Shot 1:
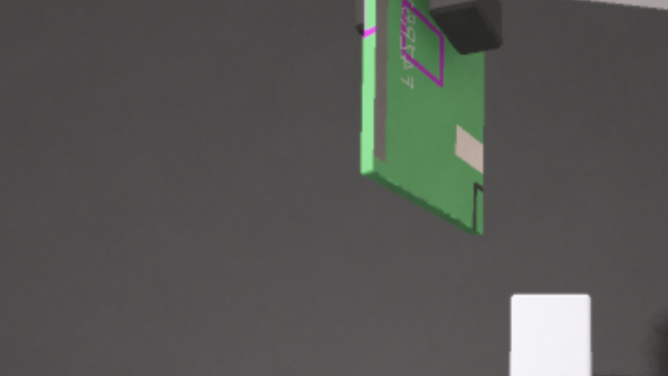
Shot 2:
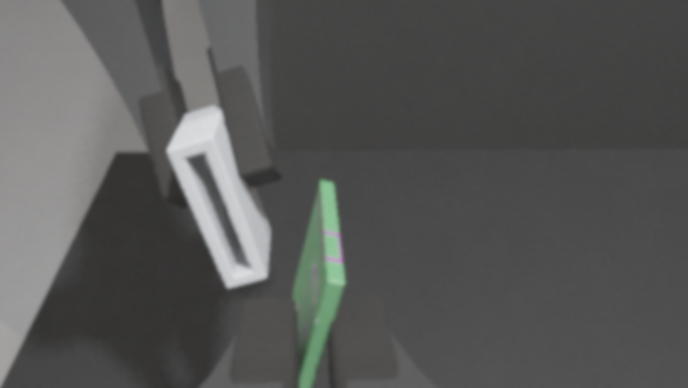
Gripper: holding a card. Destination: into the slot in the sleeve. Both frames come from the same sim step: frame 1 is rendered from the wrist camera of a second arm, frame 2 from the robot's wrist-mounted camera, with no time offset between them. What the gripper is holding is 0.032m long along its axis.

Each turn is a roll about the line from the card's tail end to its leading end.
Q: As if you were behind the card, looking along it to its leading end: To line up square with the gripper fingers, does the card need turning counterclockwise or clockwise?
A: Counterclockwise
